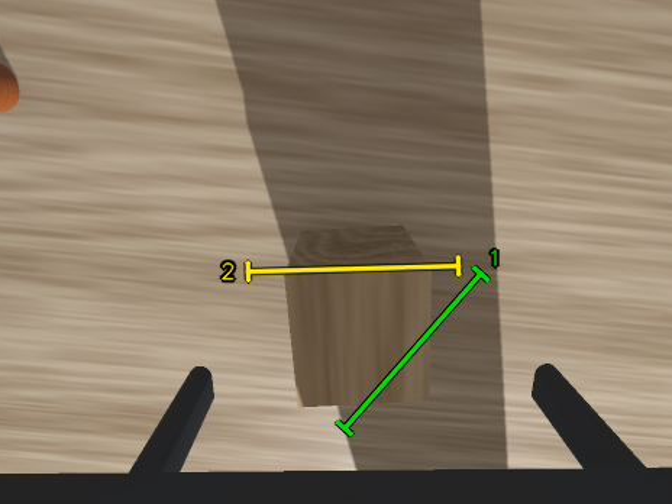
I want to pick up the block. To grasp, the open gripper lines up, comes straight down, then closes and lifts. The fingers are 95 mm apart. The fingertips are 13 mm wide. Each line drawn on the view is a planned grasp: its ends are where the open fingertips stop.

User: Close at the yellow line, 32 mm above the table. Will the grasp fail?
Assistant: No
